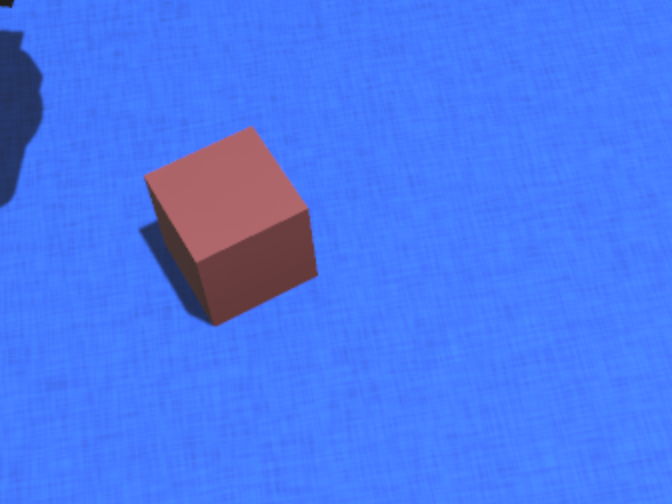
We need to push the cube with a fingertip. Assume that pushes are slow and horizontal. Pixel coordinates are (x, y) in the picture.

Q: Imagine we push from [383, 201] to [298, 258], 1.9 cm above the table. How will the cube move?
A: It slides, and turns clockwise by about 20° (seen from above).

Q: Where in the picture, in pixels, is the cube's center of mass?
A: [233, 227]

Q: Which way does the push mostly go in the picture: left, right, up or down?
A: left
